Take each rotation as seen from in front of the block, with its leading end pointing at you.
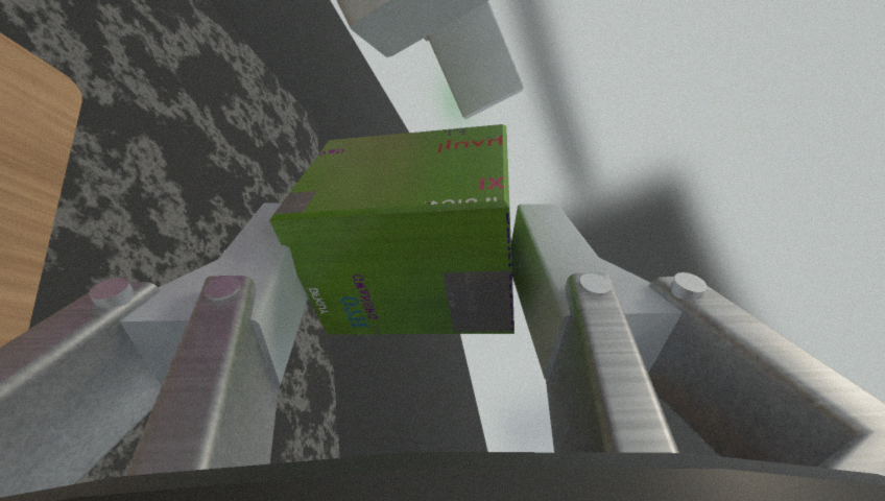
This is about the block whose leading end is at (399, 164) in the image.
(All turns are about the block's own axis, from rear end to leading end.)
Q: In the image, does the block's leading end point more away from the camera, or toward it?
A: toward
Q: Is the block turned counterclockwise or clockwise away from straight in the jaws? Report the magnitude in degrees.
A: 10 degrees clockwise
